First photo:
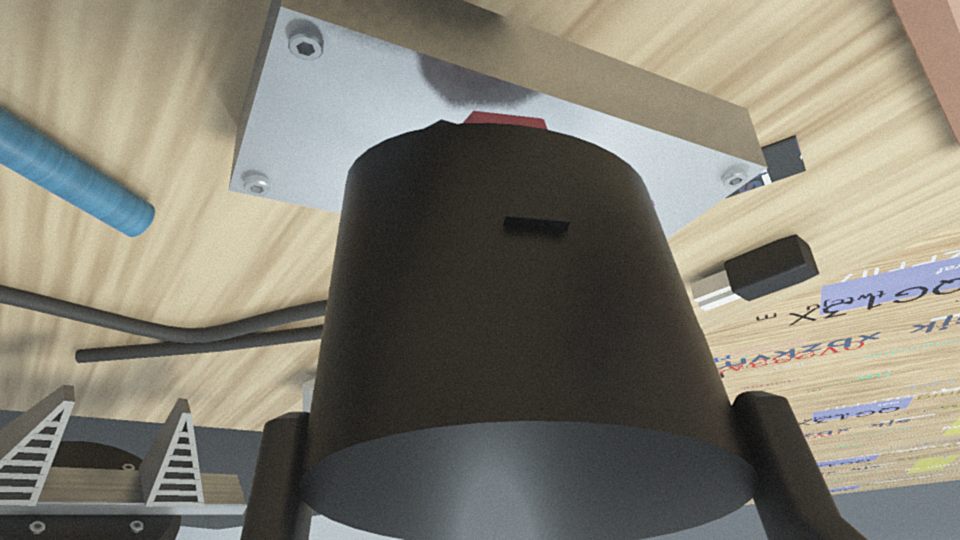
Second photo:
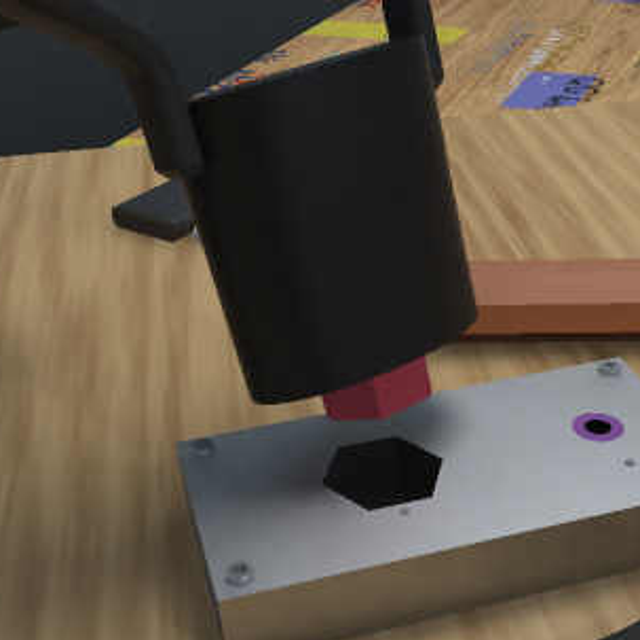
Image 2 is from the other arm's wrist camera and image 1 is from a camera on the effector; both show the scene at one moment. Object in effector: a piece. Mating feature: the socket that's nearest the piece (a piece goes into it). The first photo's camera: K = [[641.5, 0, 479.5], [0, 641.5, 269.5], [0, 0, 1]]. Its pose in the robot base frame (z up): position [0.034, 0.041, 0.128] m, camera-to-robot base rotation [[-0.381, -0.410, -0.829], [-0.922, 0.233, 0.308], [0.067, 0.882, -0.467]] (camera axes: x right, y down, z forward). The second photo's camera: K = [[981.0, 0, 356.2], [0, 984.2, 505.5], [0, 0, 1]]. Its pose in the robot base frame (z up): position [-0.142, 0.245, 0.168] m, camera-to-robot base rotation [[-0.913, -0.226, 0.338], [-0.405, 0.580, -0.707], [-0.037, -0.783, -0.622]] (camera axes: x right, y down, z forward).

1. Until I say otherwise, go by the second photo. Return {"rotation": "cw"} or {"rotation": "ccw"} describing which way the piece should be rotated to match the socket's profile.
{"rotation": "cw"}

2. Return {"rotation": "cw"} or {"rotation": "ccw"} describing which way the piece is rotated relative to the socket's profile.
{"rotation": "ccw"}

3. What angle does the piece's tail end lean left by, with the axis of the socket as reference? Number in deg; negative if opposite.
+12

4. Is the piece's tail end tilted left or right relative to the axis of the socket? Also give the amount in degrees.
left, 12°

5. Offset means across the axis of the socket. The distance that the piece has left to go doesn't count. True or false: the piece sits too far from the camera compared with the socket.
True

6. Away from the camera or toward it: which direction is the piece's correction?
Toward the camera.

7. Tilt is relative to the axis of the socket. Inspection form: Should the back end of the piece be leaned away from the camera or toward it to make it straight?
The back end should be leaned 12° toward the camera.

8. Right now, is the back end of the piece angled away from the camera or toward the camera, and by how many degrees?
Away from the camera, 12 degrees
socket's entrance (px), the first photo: [447, 161]
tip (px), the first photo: [497, 163]
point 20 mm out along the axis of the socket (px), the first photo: [452, 238]
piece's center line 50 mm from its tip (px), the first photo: [521, 364]
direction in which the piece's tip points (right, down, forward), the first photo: [-0.05, -0.71, 0.70]
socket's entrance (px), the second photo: [383, 471]
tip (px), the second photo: [379, 398]
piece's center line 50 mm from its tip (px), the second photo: [322, 173]
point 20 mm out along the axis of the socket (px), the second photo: [381, 393]
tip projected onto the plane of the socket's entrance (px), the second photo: [380, 433]
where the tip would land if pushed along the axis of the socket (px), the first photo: [493, 126]

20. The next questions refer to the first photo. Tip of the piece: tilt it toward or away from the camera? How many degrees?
Toward, 17°

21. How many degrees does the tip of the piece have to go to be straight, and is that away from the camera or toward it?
17°, toward the camera
